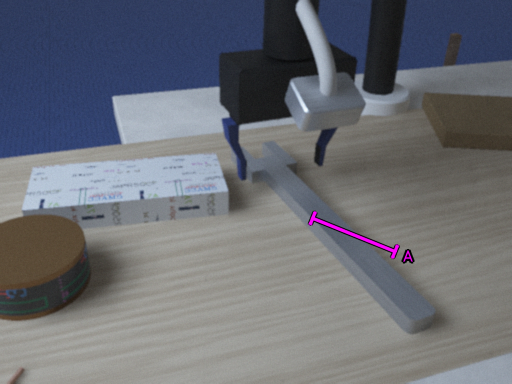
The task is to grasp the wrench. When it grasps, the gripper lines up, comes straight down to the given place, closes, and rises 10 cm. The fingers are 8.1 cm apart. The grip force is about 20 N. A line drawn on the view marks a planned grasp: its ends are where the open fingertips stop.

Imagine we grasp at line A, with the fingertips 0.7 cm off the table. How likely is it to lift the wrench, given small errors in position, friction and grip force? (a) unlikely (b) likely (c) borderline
a
